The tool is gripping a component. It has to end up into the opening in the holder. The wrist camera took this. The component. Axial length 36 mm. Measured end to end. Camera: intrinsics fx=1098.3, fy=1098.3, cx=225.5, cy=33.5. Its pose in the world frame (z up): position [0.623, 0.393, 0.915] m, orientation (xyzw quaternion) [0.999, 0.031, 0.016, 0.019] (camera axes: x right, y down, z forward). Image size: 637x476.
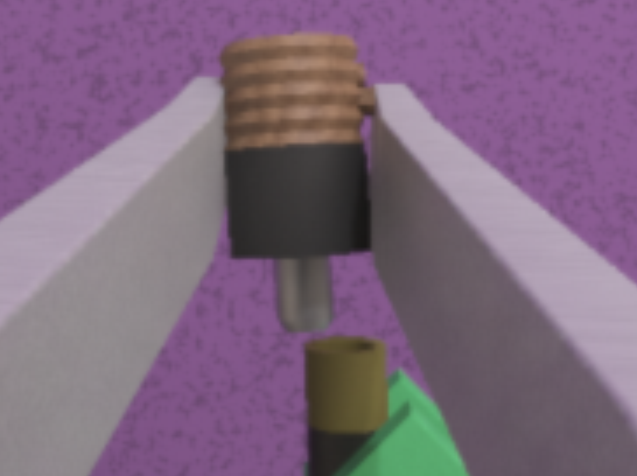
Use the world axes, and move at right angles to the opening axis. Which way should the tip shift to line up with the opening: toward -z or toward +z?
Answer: -z
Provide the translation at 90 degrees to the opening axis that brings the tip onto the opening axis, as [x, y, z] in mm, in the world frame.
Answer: [6.6, -0.8, -13.4]
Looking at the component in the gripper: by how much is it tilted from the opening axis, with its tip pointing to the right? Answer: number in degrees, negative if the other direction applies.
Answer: 2
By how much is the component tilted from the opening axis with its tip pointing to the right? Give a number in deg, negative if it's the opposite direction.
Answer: 2
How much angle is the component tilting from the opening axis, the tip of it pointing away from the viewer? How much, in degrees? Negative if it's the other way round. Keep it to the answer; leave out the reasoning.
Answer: -5
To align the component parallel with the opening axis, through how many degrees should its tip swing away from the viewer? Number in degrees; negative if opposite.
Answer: 5
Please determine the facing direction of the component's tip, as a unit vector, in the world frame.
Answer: [0.11, -0.97, 0.19]
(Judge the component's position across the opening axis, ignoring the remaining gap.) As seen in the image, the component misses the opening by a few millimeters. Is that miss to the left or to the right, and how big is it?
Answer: To the left, 5 mm
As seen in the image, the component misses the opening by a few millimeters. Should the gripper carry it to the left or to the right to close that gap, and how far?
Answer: To the right, 5 mm
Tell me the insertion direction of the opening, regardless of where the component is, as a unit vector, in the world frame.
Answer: [0.09, -0.99, 0.10]
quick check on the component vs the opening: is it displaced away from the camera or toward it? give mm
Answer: toward the camera, 14 mm
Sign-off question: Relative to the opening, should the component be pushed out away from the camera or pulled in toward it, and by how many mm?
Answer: Out away from the camera, 14 mm
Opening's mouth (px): (344, 344)
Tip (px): (306, 329)
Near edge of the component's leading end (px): (305, 332)
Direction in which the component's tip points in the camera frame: [0.06, 0.99, -0.15]
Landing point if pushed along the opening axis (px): (307, 370)
